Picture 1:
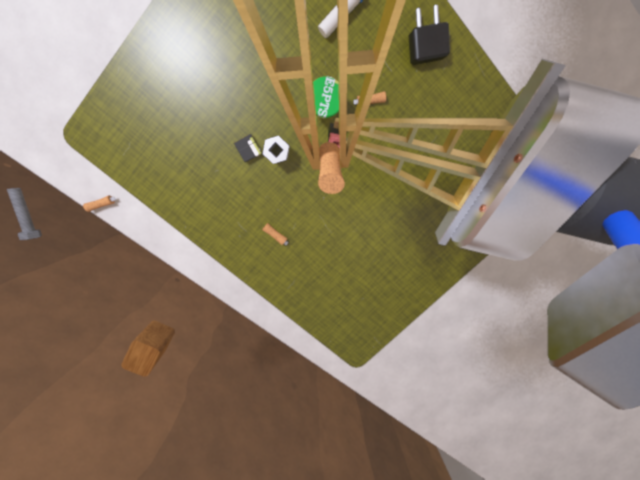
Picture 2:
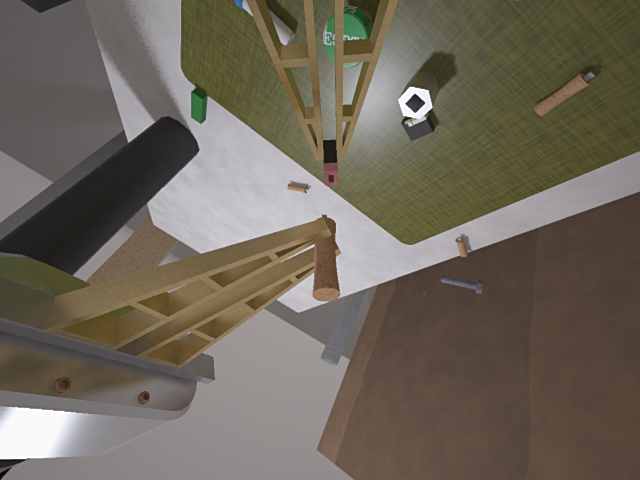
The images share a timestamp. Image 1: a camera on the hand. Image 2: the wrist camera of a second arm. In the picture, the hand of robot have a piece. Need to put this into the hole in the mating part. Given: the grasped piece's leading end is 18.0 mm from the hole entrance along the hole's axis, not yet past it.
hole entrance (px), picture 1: [336, 143]
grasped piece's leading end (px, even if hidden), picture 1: [329, 147]
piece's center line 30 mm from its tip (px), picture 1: [330, 176]
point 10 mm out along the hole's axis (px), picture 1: [337, 150]
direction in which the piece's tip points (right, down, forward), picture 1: [0.00, -0.66, 0.75]
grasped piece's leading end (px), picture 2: [324, 217]
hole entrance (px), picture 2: [331, 178]
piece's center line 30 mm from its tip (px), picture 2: [325, 279]
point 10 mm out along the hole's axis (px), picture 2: [331, 194]
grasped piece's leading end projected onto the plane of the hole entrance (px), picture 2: [323, 188]
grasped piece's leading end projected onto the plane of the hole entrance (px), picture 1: [328, 135]

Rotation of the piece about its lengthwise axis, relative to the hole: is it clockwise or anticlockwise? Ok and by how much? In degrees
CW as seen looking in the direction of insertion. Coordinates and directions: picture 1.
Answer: Unclear from this view: probably between 25.0° clockwise and 8.0° anticlockwise. I'd look again from closer, or from another side.

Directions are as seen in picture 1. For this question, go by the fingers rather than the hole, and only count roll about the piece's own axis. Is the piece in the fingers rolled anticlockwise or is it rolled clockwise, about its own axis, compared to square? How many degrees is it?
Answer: Unclear from this view: probably between 28.0° clockwise and 5.0° anticlockwise. A closer look or another angle would help.

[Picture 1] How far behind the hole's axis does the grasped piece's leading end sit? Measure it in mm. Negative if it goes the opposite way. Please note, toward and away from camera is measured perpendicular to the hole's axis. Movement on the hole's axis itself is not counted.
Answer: -5.4

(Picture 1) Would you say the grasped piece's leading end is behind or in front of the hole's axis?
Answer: in front

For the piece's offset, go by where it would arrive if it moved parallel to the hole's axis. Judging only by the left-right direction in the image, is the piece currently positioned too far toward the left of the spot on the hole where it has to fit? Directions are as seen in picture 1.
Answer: Yes

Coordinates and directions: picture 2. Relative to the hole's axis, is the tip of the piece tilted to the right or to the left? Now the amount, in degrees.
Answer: left, 0.5°
